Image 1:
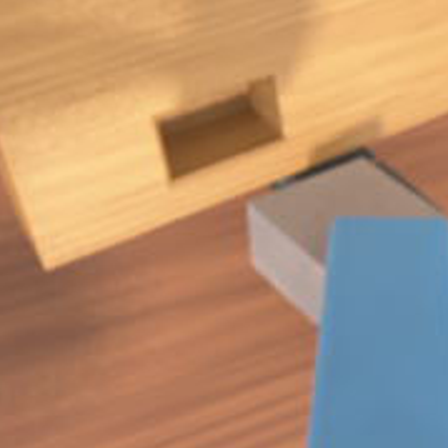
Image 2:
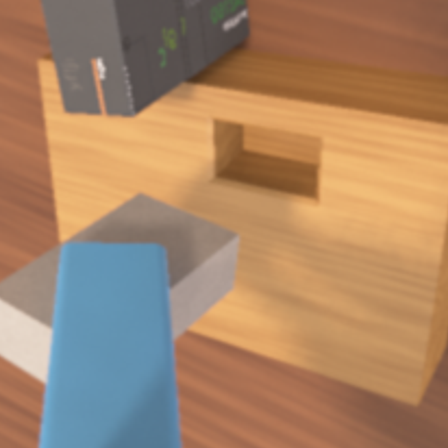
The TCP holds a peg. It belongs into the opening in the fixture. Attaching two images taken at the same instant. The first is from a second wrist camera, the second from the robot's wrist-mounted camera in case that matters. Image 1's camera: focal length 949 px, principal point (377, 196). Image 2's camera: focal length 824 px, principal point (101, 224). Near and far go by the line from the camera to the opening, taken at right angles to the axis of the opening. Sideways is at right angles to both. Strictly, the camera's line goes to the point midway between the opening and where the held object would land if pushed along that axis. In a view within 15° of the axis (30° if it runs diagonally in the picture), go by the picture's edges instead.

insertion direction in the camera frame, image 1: [-0.52, -0.46, 0.72]
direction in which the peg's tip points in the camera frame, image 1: [-0.61, -0.44, 0.66]
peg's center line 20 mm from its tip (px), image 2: (114, 293)

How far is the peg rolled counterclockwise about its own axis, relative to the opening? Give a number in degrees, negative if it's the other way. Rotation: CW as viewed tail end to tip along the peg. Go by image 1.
-5.3

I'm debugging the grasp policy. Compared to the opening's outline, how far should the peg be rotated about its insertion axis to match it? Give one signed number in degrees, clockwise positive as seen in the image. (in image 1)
-5.3°
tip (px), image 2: (186, 239)
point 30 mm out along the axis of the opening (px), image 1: (303, 209)
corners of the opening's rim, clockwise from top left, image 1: (157, 118), (277, 76), (287, 140), (173, 183)

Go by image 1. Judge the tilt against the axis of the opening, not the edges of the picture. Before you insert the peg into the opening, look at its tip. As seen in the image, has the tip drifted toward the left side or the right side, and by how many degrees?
The left side, 4.7 degrees

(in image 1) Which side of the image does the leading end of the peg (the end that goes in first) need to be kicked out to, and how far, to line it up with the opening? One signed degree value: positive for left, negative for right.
-4.7°
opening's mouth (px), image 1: (225, 130)

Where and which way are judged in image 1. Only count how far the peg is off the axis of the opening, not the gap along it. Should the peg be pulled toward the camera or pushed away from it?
pushed

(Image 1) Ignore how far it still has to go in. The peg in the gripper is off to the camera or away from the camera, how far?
To the camera, 0.8 mm.
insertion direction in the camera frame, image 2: [0.56, -0.46, 0.69]
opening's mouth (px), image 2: (261, 160)
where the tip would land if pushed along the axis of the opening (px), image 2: (262, 164)
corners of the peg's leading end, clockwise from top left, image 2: (140, 192), (239, 234), (233, 288), (138, 244)
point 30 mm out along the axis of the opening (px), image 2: (190, 230)
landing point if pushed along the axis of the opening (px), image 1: (223, 126)
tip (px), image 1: (308, 210)
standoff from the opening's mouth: 31.9 mm
